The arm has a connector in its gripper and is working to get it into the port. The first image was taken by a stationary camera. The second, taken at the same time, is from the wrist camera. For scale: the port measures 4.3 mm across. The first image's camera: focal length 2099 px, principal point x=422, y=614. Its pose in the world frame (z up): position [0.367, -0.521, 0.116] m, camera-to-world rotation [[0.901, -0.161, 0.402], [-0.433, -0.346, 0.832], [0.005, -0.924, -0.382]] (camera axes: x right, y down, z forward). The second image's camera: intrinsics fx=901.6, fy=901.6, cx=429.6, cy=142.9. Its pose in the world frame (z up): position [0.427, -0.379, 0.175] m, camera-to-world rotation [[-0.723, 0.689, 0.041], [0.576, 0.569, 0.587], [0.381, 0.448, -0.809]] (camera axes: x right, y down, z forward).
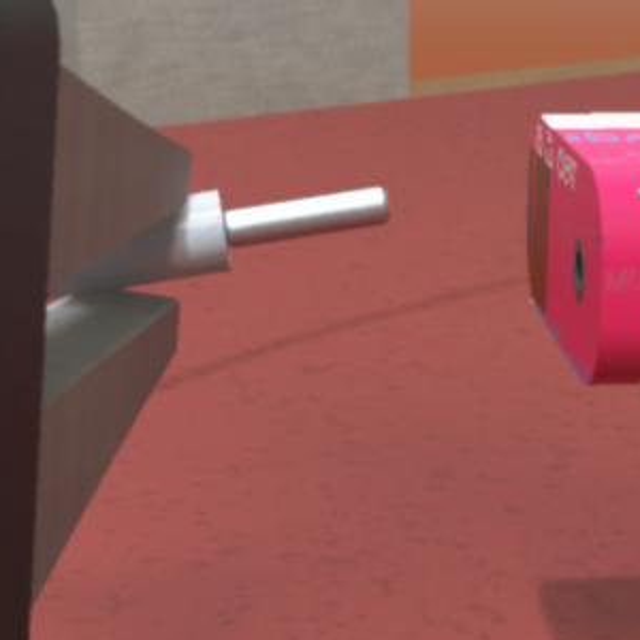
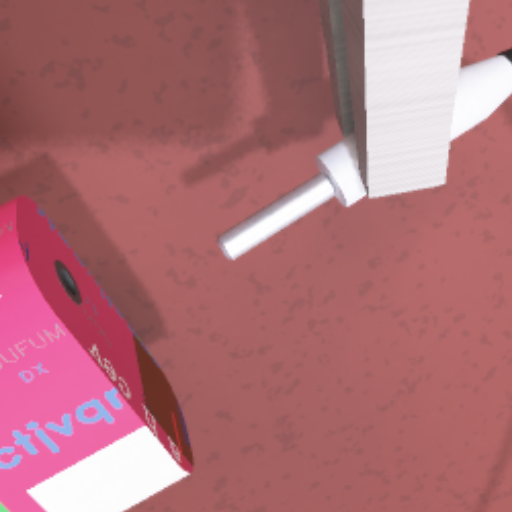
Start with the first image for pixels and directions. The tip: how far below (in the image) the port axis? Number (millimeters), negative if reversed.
-7.4
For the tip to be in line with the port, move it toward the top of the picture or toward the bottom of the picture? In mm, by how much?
Down, 7.4 mm
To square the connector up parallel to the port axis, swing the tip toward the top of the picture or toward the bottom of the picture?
Down
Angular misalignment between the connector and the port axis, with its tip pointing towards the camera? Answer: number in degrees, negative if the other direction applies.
2
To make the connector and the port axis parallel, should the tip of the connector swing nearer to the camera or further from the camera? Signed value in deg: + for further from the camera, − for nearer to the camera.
2
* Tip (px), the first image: x=387, y=205
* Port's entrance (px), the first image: x=579, y=270
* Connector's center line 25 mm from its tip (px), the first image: x=160, y=241
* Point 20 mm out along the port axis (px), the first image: x=398, y=273
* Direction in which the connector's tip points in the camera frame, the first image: [0.99, -0.17, 0.04]
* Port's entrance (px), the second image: x=68, y=282
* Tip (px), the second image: x=221, y=250
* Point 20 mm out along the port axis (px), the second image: x=198, y=214
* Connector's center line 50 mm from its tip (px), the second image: x=506, y=71
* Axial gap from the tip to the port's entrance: 20.9 mm
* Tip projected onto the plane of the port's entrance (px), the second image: x=80, y=324
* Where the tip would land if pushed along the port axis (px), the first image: x=577, y=202
